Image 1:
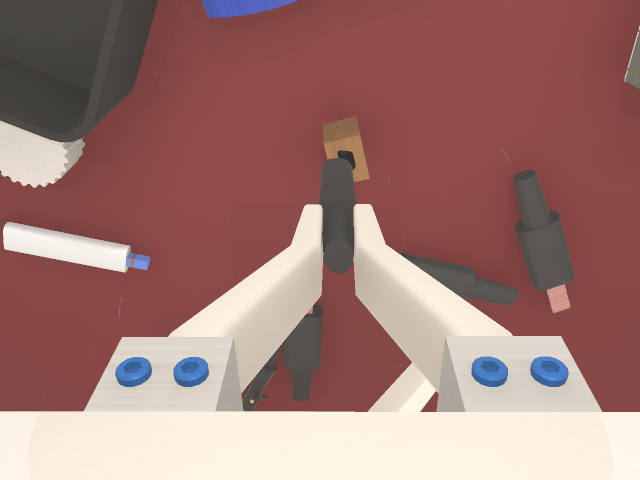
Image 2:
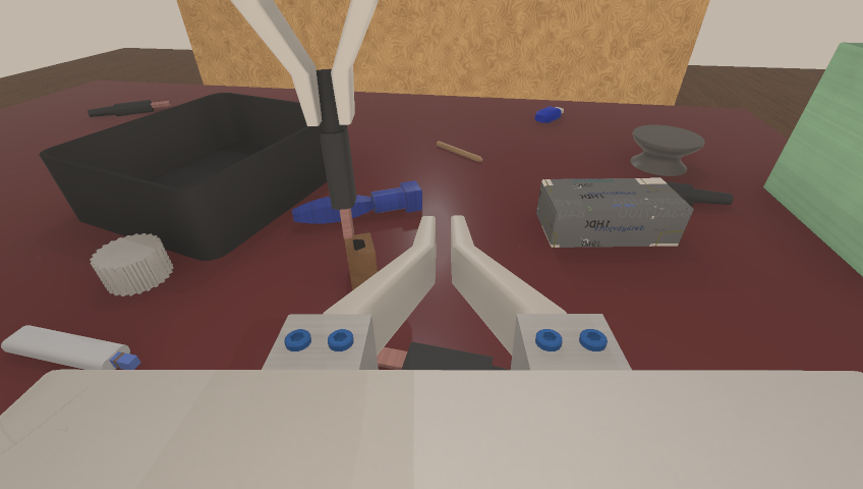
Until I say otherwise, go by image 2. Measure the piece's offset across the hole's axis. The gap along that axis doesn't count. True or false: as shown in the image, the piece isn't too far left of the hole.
False
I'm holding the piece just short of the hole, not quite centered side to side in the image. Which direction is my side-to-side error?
Leftward.
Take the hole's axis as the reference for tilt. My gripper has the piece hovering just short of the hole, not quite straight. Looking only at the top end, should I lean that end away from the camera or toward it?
Toward the camera.
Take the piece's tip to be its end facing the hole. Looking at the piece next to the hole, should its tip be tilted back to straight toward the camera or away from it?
Its tip should be tilted back away from the camera.
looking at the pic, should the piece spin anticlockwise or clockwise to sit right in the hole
anticlockwise
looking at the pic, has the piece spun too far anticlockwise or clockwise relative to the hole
clockwise
